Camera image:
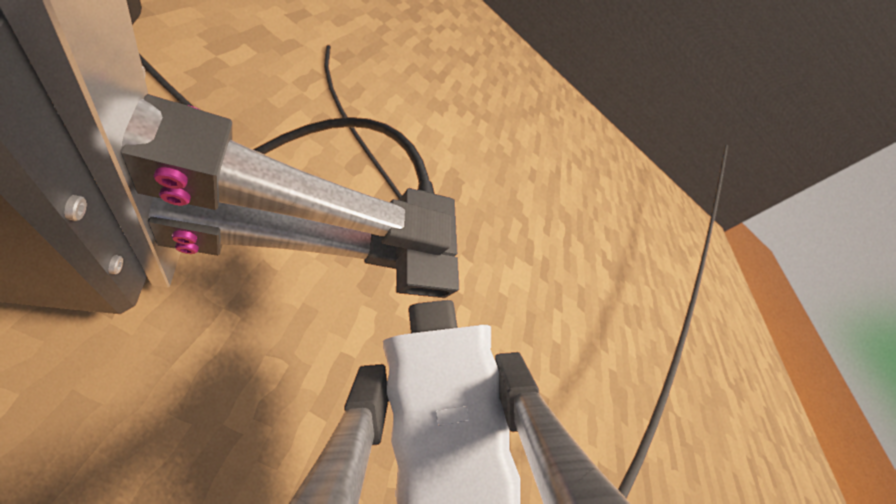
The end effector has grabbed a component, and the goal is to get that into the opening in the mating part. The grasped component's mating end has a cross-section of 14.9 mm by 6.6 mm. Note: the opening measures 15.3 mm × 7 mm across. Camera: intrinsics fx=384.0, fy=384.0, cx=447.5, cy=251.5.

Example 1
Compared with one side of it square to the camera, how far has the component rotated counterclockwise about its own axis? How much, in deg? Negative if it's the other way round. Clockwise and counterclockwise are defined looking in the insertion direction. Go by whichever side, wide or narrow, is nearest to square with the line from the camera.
-8

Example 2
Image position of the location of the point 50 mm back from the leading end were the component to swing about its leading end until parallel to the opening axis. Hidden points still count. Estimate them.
[435, 485]

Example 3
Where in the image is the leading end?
[430, 304]

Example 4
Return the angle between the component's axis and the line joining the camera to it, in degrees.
75°

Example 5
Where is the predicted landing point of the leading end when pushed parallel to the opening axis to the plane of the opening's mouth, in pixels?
[430, 290]

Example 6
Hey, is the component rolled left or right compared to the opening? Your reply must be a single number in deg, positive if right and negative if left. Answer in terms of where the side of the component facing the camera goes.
-19

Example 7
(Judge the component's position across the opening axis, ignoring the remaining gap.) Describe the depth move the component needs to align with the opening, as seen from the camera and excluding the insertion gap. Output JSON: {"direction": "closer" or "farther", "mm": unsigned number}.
{"direction": "farther", "mm": 2}

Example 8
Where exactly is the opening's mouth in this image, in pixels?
[427, 292]

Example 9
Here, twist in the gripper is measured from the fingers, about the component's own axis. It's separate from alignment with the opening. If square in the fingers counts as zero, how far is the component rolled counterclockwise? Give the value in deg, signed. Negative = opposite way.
-9

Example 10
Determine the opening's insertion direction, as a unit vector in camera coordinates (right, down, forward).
[-0.04, -0.92, 0.39]
